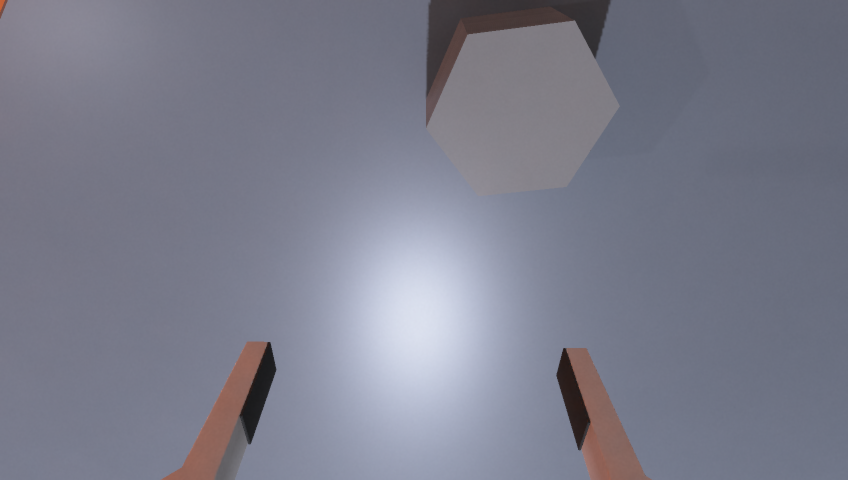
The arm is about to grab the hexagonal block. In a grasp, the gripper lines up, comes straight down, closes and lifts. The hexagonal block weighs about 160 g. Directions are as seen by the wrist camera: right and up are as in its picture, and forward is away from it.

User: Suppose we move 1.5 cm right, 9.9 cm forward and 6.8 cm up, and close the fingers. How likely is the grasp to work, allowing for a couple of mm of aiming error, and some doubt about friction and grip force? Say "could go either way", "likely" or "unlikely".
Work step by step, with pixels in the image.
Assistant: Open fingertips: (369, 166) and (531, 170)
Their height above the table: 2.3 cm
Way in: a finger hits the hexagonal block at (540, 176).
Answer: unlikely

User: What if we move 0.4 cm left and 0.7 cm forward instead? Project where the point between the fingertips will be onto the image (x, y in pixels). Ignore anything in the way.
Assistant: (403, 352)

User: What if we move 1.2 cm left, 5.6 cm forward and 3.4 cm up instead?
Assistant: (388, 237)
